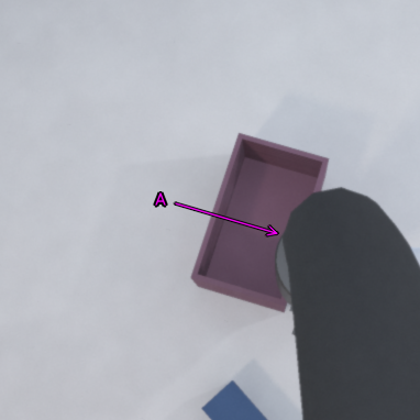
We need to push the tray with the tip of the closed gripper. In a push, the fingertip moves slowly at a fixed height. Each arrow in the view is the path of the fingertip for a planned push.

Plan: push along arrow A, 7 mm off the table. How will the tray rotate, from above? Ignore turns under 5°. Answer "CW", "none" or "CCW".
none
